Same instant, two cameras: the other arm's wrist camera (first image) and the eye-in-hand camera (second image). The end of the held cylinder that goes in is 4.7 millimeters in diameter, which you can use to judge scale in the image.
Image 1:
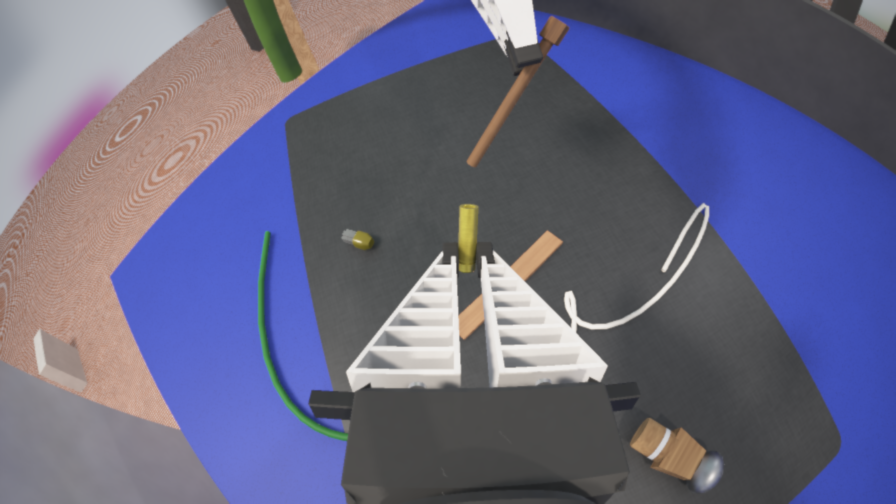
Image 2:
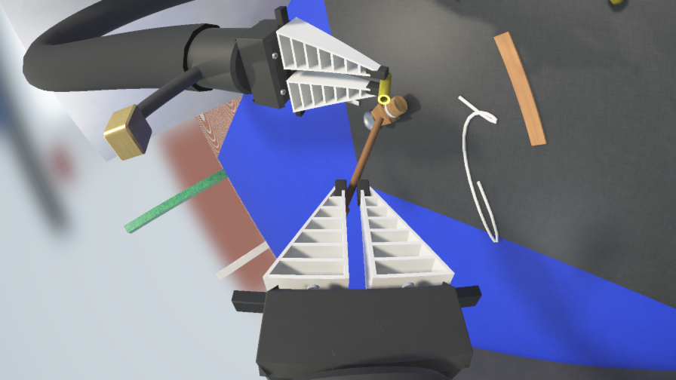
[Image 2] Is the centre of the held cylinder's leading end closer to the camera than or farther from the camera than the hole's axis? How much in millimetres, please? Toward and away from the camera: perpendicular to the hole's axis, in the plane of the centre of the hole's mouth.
0 mm
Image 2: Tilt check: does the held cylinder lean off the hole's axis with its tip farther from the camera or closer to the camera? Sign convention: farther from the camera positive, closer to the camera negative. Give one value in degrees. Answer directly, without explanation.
-28
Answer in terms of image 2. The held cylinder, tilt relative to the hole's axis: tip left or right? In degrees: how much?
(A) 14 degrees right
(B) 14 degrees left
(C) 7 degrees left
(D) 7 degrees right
A
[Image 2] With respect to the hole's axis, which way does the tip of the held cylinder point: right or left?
Right
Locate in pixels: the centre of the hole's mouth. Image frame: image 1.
(469, 206)
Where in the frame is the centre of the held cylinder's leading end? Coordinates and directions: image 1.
(471, 163)
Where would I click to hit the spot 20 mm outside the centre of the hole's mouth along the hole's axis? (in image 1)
(470, 159)
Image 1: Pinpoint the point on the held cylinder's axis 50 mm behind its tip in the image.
(536, 59)
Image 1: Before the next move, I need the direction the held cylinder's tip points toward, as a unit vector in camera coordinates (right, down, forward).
[-0.45, 0.69, 0.57]
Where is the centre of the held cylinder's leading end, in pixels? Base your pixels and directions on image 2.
(380, 118)
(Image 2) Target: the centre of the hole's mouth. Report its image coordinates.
(383, 99)
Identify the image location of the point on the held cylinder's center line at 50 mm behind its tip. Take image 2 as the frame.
(349, 193)
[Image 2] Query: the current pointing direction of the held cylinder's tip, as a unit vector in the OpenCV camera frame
[0.38, -0.92, 0.08]
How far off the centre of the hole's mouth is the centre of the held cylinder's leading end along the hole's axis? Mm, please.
18 mm
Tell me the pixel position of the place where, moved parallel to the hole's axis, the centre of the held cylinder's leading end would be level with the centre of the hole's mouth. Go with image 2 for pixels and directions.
(382, 99)
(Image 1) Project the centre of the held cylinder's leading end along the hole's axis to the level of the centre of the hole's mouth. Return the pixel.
(470, 207)
